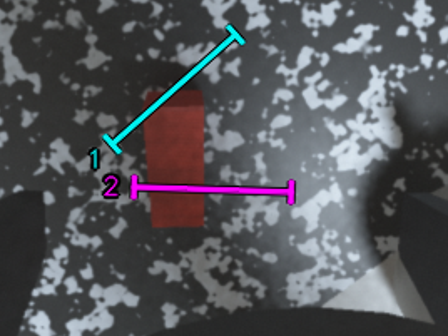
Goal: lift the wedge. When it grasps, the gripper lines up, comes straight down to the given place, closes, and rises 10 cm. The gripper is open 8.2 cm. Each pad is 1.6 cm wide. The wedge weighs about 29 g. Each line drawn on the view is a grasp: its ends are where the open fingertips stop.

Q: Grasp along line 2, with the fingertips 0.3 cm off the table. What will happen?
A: It's held firmly, and lifts cleanly.
